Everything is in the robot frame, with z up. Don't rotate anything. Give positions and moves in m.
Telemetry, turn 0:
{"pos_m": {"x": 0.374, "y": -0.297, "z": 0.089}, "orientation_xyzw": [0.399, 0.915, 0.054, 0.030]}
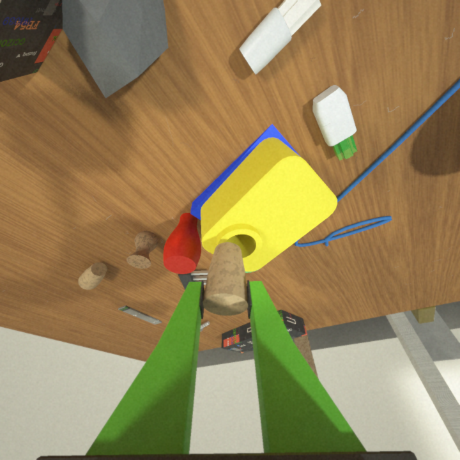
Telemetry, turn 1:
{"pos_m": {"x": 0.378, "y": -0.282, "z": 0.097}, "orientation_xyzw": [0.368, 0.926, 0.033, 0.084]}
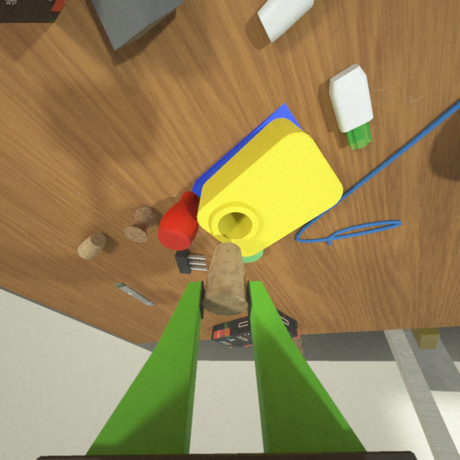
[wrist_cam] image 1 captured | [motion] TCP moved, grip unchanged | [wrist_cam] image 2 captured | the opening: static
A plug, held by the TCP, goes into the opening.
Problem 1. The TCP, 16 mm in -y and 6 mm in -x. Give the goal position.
{"x": 0.372, "y": -0.298, "z": 0.097}
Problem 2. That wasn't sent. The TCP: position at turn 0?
{"x": 0.374, "y": -0.297, "z": 0.089}
